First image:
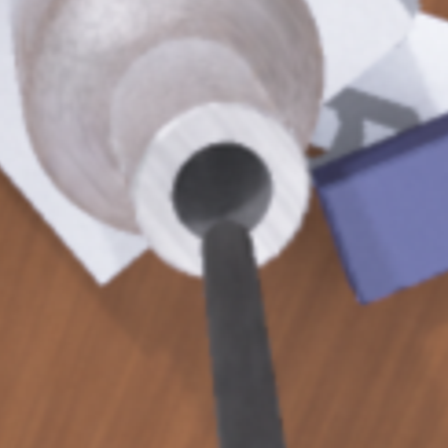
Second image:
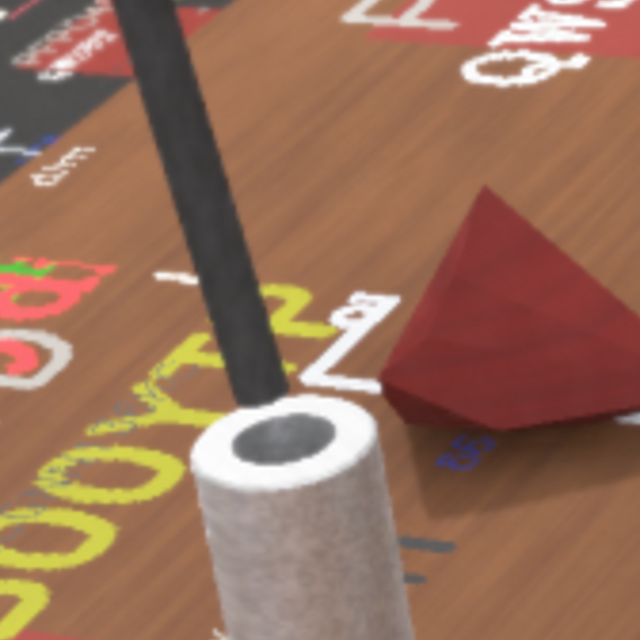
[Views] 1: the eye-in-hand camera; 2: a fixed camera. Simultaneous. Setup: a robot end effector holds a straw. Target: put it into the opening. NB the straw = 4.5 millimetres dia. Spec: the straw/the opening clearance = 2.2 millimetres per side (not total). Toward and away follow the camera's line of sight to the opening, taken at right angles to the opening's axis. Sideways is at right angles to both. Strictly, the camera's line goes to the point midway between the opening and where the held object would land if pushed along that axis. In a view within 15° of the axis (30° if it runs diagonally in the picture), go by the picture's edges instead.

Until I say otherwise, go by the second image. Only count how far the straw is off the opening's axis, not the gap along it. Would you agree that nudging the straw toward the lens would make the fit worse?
Yes
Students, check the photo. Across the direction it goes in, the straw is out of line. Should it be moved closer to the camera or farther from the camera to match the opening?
Farther
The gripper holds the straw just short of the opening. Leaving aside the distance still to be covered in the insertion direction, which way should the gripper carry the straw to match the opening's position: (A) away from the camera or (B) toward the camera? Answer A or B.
A
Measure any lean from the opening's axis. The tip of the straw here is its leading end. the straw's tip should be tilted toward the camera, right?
yes
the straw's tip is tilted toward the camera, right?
no
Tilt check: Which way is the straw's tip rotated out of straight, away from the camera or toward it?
The tip is rotated 3° away from the camera.
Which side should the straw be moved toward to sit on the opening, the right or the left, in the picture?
right
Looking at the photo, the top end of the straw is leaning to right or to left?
left
